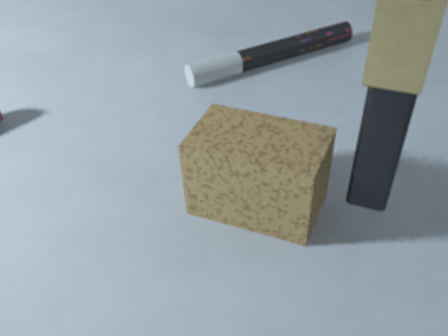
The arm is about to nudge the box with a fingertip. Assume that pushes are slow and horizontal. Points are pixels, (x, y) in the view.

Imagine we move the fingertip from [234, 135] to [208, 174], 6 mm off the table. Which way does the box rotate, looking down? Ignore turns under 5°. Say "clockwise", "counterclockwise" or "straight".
counterclockwise
